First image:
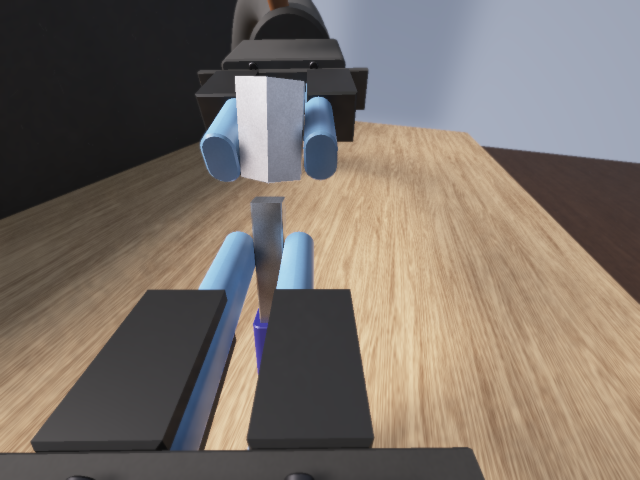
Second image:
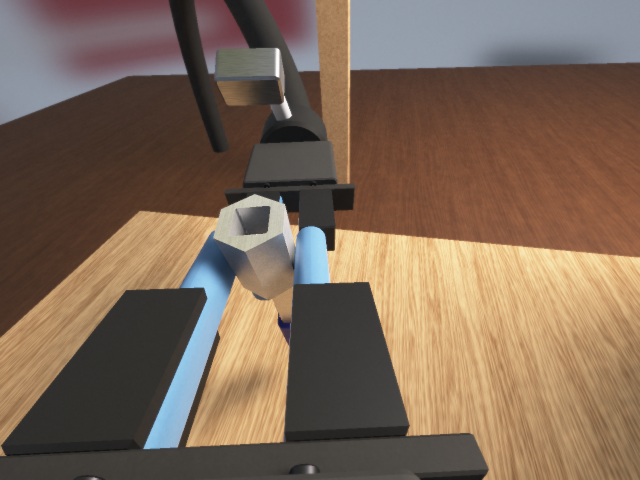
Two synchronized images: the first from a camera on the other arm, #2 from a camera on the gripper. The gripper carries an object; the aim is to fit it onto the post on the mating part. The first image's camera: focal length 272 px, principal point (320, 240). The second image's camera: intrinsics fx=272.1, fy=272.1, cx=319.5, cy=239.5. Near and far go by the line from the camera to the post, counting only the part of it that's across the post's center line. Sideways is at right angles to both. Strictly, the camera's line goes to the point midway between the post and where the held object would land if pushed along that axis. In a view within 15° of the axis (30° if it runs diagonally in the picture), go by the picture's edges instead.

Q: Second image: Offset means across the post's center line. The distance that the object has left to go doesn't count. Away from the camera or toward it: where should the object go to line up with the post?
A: Away from it
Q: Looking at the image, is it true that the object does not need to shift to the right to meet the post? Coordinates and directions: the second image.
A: No
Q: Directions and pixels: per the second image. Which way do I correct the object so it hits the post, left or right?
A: right
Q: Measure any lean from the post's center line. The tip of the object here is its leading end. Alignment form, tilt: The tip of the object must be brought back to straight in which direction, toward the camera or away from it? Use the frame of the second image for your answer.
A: The tip must be brought back 6.3° away from the camera.
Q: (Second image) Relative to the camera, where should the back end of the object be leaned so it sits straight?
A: Toward the camera
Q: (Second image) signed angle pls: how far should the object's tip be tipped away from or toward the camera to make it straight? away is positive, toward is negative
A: +6.3°
